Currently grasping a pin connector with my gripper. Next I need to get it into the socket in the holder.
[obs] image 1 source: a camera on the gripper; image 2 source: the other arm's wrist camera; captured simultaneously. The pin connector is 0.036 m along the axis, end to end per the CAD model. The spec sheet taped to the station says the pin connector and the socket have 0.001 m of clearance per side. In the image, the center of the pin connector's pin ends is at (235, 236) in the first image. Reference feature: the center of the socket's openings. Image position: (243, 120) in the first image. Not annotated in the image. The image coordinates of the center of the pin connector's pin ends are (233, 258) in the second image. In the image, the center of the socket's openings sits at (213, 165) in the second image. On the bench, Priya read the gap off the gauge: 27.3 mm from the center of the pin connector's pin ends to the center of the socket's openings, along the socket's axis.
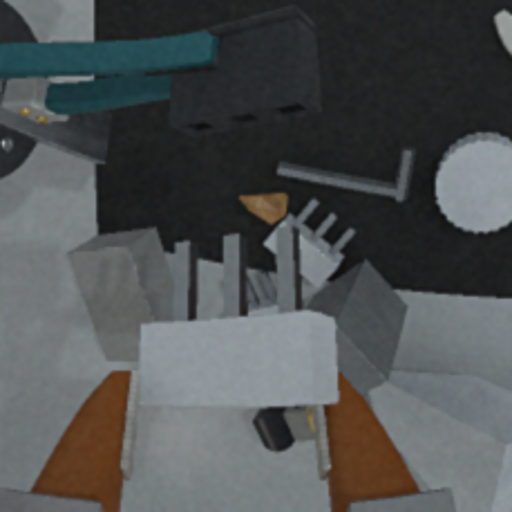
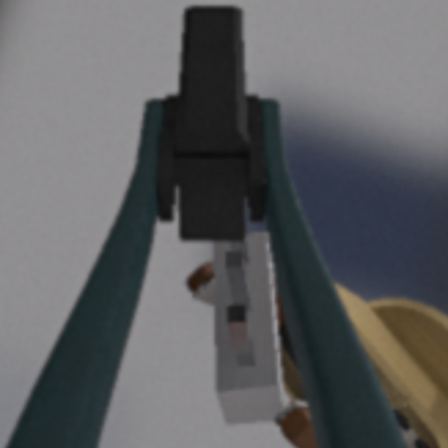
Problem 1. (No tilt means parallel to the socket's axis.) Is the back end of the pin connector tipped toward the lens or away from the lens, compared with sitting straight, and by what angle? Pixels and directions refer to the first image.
Toward the lens, 8°
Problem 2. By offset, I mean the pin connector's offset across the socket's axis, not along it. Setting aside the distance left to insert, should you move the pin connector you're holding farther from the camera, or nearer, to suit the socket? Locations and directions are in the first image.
Farther
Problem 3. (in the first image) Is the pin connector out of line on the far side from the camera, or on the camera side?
On the camera side, 4 mm.
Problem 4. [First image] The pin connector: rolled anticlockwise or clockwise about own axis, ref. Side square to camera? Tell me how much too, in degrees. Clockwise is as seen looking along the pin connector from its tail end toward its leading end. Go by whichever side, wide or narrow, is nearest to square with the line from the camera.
29 degrees anticlockwise
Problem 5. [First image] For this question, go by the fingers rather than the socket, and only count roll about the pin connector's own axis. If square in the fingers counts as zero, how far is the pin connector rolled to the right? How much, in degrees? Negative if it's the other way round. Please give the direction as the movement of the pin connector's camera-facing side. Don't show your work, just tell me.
-30
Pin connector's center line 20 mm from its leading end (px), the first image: (235, 329)
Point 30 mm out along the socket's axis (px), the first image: (244, 251)
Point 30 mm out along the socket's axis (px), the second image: (214, 266)
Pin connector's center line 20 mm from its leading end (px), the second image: (244, 307)
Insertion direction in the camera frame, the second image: [0.00, -0.79, -0.62]
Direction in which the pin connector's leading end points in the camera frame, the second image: [-0.13, -0.73, -0.67]
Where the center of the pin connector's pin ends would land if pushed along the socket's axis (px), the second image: (235, 165)
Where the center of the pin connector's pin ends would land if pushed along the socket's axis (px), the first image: (234, 115)
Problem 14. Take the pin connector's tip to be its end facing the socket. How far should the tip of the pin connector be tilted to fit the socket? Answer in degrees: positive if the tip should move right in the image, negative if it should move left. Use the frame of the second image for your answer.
+7°
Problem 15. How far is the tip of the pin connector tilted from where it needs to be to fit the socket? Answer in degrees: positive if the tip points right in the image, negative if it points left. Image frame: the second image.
-7°
